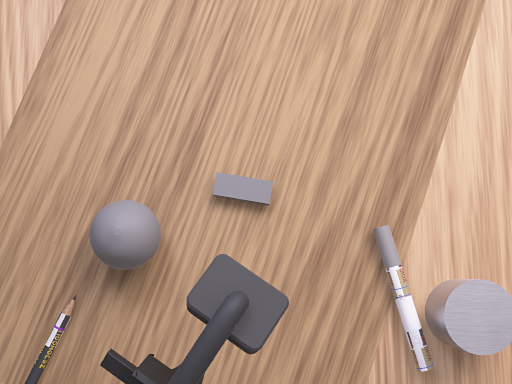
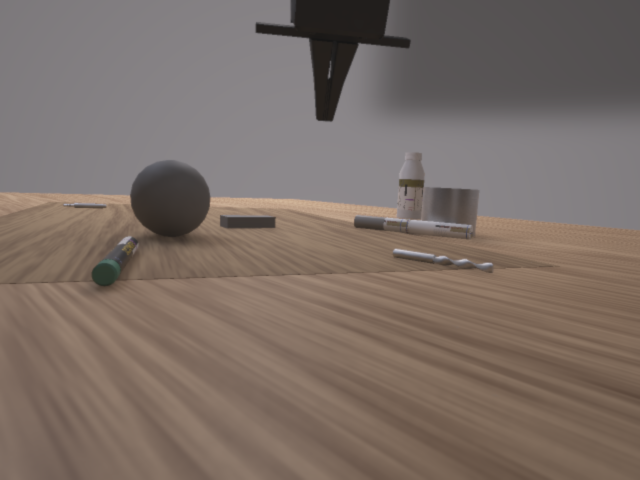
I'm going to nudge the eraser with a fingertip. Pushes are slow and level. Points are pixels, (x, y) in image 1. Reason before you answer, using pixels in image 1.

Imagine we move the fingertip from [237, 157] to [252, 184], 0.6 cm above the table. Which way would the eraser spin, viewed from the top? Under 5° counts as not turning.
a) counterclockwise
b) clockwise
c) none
Center of mass: [243, 188]
Looking along the push, its line passes 1.0 cm left of the center of mass.
Pushing on the left turns it clockwise.
Answer: b
